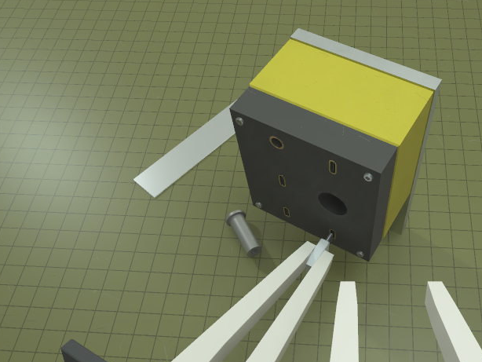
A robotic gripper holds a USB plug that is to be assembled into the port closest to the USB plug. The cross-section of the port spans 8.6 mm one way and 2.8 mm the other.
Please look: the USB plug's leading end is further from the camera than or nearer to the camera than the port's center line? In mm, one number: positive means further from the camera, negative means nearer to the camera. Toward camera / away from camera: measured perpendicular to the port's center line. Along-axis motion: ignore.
0.0
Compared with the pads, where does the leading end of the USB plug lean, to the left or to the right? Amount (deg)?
0 degrees
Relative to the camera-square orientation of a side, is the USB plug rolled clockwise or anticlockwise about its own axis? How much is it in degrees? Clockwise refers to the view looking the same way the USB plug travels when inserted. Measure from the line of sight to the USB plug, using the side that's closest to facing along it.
Unclear from this view: probably between 4 degrees anticlockwise and 37 degrees anticlockwise. A closer look or another angle would help.
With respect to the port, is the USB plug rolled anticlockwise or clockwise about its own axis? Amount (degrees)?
Can't tell exactly from this view: somewhere between 27 degrees clockwise and 6 degrees anticlockwise. A closer look or another angle would help.
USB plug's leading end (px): [331, 236]
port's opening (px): [332, 234]
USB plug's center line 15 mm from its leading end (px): [317, 256]
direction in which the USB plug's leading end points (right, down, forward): [0.50, -0.74, 0.45]
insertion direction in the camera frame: [0.50, -0.75, 0.44]
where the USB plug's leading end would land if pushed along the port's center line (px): [332, 234]
